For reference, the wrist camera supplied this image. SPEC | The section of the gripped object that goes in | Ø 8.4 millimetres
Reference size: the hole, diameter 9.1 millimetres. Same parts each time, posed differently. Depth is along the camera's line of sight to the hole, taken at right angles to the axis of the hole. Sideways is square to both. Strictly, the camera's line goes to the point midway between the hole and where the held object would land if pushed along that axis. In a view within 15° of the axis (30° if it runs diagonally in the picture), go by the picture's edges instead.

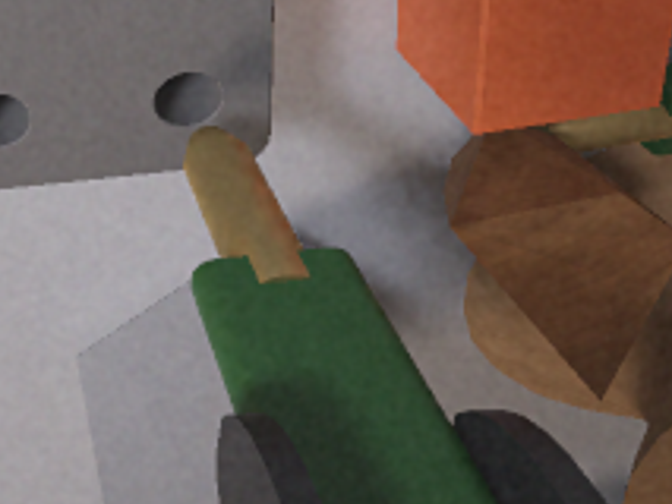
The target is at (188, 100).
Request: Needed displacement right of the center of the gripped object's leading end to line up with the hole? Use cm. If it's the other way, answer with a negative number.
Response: 0.00
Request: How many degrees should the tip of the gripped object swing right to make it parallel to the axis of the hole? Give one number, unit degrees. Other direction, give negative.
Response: 0

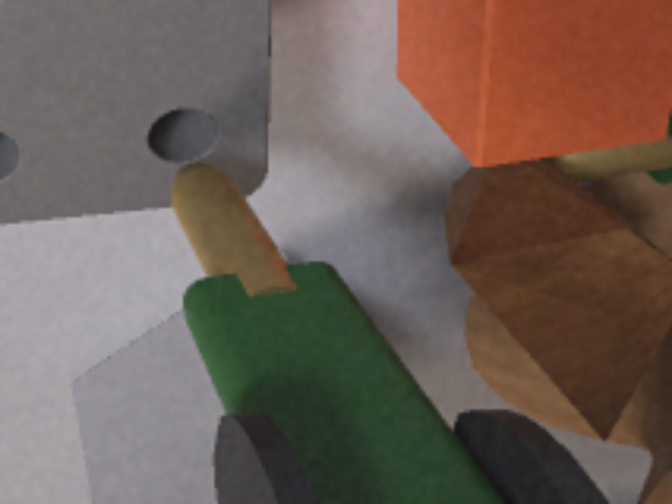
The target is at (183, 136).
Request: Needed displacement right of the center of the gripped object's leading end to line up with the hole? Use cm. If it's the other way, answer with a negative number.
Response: 0.09
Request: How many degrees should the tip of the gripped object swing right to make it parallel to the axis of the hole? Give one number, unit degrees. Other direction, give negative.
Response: 5

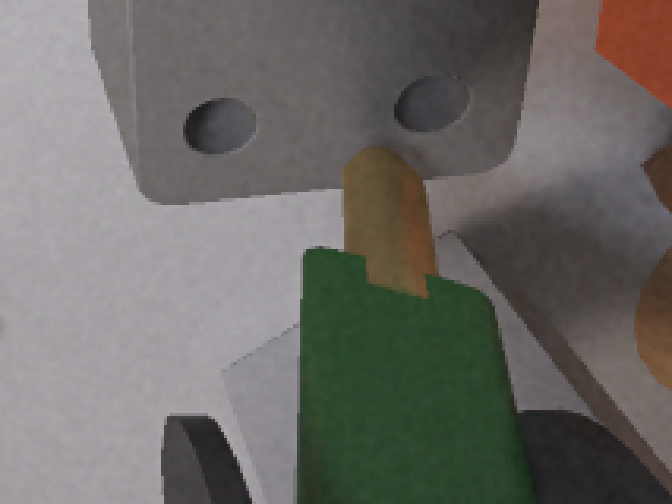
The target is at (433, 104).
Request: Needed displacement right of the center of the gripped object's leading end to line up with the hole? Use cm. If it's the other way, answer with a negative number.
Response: 0.93
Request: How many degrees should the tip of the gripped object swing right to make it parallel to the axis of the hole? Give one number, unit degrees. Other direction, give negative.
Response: -20

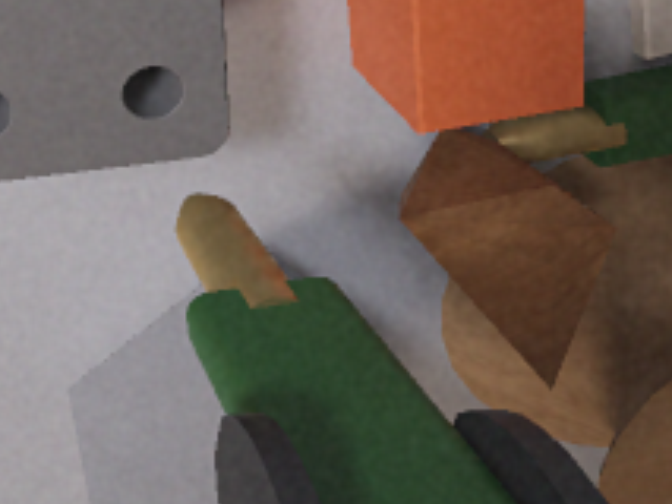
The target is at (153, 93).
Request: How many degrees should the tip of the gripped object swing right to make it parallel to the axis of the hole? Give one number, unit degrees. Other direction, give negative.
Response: 5

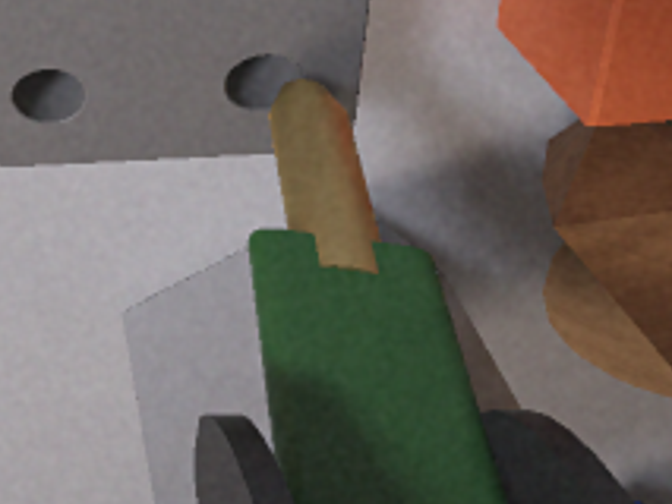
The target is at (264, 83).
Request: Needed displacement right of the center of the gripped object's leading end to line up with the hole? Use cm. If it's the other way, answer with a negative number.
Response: -0.36
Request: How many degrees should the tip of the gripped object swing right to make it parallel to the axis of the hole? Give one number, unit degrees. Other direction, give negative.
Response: -13

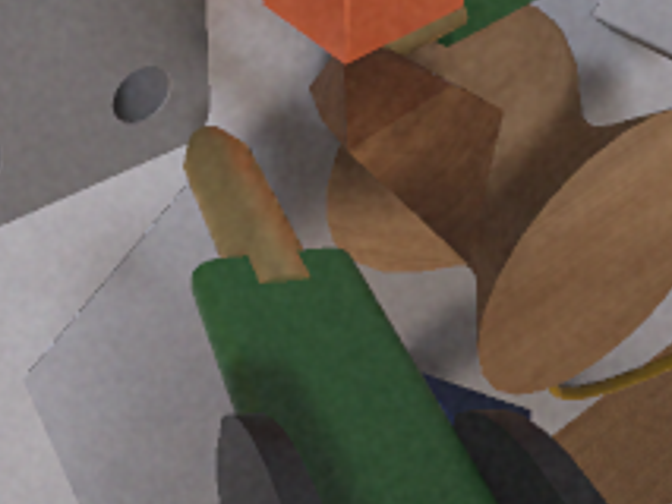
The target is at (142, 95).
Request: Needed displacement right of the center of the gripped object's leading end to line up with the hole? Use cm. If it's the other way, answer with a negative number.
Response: -0.22
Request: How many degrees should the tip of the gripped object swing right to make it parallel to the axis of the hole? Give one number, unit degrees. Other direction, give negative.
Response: -16

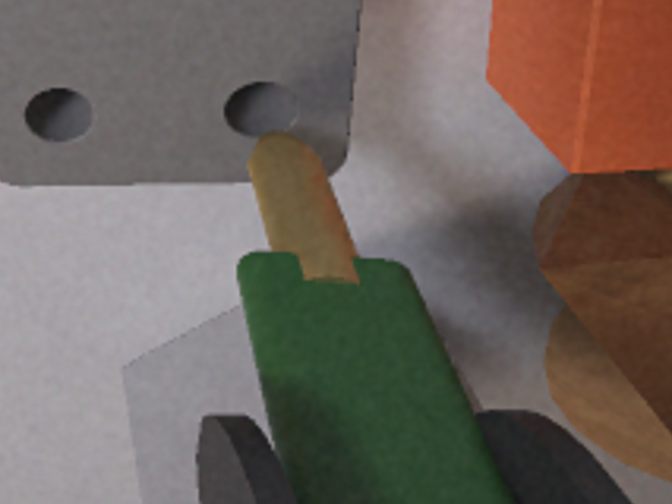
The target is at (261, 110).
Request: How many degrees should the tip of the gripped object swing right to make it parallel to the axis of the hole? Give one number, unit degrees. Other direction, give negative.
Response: -5

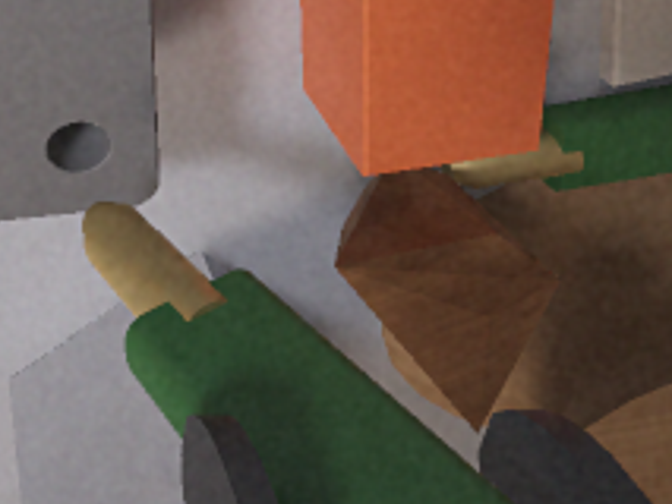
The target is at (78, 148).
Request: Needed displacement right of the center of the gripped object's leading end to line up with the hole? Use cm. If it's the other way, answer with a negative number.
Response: -0.03
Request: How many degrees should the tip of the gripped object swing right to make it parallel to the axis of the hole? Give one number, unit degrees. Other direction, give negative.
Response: 22
